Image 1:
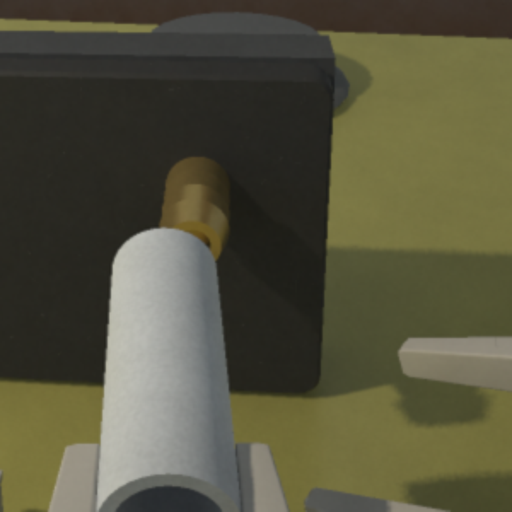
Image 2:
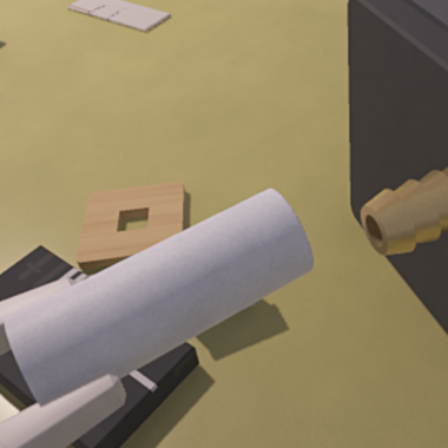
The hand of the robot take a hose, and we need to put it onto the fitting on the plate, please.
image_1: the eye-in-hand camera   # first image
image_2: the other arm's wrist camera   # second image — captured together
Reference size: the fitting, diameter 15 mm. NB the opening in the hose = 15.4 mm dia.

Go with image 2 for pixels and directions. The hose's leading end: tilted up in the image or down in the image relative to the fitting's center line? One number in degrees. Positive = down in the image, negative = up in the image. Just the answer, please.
-6
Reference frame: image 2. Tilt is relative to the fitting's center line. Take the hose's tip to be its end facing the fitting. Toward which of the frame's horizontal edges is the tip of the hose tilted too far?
Toward the top edge
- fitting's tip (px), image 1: [192, 245]
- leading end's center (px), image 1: [164, 271]
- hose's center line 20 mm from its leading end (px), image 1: [165, 346]
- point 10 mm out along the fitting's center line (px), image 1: [190, 273]
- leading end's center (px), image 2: [289, 229]
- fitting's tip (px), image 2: [373, 230]
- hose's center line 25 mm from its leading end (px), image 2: [180, 287]
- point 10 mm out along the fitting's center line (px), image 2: [334, 247]
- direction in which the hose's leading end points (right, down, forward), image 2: [0.83, -0.40, 0.39]
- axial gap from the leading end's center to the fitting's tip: 18.0 mm
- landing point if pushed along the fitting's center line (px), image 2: [363, 200]
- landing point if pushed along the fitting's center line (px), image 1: [171, 221]
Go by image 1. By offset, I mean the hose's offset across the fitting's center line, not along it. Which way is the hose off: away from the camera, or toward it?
toward
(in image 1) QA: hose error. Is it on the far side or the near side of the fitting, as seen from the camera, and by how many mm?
Near side, 5.1 mm
